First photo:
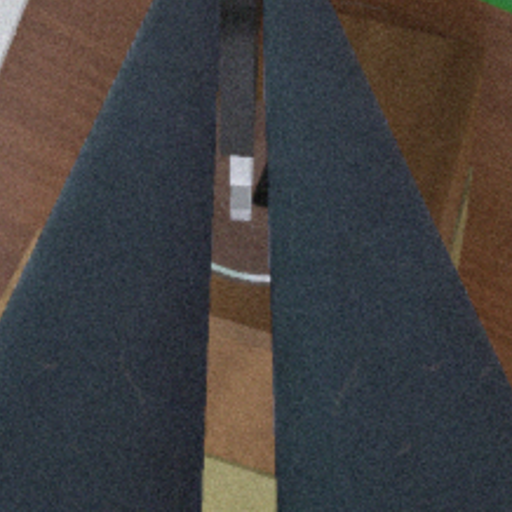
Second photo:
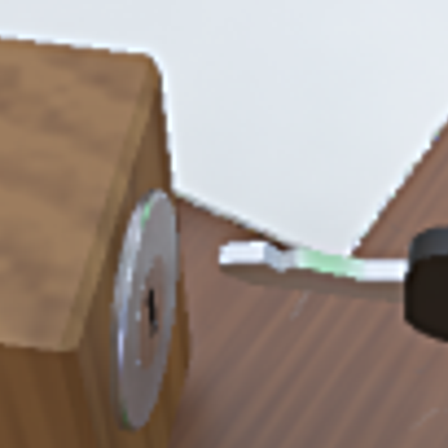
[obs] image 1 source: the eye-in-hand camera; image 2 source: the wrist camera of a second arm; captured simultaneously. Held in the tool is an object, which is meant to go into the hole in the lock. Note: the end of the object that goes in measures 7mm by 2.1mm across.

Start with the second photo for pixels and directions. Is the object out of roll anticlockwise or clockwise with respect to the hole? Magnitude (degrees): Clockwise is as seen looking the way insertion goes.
Anticlockwise, 15.7°

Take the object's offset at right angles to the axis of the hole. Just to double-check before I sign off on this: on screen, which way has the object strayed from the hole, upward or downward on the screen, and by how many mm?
Upward, 6.7 mm

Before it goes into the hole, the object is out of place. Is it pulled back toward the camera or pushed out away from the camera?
Pulled back

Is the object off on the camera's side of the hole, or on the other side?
the camera's side

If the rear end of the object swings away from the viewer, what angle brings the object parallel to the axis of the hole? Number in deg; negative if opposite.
0.0
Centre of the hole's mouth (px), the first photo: (268, 182)
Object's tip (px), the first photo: (241, 212)
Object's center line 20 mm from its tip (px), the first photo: (242, 86)
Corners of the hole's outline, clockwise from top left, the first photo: (267, 157), (286, 162), (268, 209), (249, 204)
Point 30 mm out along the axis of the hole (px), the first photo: (272, 1)
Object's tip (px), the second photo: (221, 258)
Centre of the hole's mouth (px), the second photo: (151, 312)
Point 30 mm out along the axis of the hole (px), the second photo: (421, 347)
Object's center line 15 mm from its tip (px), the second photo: (364, 276)
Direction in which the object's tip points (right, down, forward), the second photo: [-0.99, -0.13, 0.05]
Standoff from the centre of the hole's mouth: 8.4 mm
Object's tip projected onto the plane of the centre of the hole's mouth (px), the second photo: (141, 248)
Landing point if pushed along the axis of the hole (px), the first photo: (241, 259)

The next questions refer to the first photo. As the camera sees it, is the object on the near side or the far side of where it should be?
the near side

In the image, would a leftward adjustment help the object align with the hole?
No

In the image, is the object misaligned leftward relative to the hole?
Yes
